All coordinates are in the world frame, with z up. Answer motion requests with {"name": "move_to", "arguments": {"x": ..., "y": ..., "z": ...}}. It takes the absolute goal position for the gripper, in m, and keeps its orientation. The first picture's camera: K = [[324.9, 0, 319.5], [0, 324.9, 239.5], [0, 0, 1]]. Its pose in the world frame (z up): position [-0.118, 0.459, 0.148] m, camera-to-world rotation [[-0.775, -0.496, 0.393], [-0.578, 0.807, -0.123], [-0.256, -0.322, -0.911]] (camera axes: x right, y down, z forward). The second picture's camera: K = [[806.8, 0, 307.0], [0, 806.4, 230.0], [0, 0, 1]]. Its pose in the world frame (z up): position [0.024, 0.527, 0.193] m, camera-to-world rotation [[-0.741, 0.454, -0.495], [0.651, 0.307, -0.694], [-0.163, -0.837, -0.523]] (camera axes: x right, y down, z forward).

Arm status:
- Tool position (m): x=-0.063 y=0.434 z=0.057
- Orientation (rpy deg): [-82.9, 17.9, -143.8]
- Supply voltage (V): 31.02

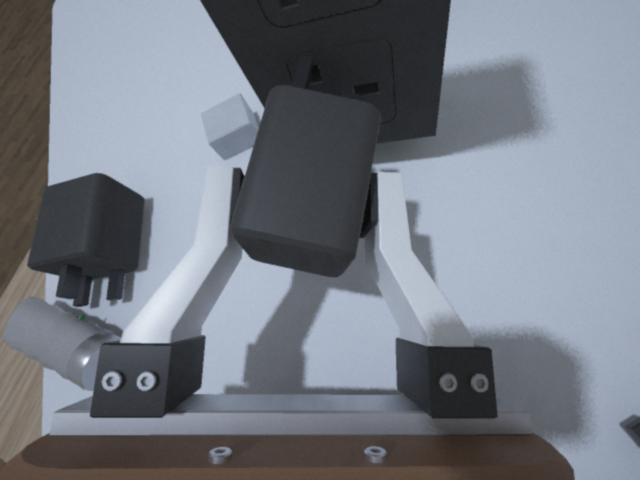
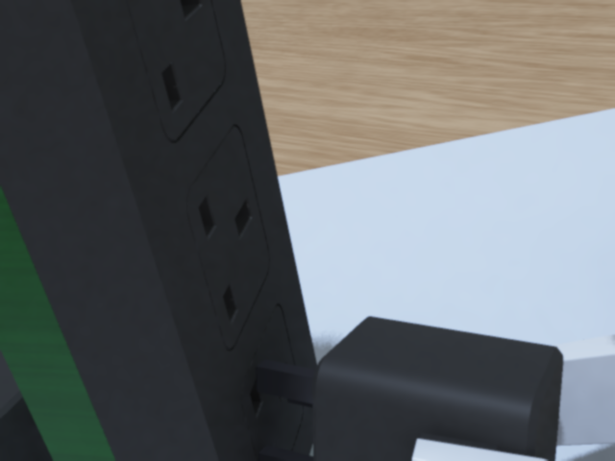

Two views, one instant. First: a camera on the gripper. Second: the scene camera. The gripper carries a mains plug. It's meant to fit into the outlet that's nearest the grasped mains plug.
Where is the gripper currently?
x=-0.063 y=0.434 z=0.057

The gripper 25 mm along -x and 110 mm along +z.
{"name": "move_to", "arguments": {"x": -0.088, "y": 0.434, "z": 0.167}}

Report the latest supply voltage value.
31.02 V

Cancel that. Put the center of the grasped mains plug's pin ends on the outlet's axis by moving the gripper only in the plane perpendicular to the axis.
{"name": "move_to", "arguments": {"x": -0.066, "y": 0.432, "z": 0.052}}
